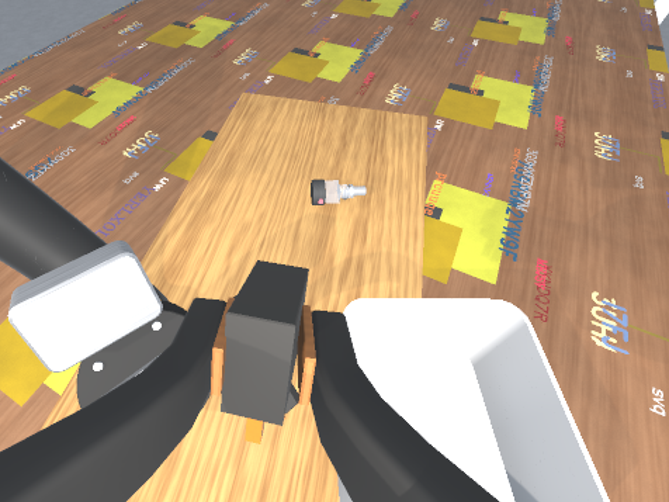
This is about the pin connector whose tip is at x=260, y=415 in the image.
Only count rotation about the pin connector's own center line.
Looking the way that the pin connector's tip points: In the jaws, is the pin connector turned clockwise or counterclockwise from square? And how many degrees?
clockwise, 8.5°

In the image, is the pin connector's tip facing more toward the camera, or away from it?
away

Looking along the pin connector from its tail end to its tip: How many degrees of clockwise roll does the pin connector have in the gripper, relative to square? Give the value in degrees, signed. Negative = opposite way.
+8.5

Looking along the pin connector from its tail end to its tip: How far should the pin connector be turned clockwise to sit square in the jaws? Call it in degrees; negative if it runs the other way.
-8.5
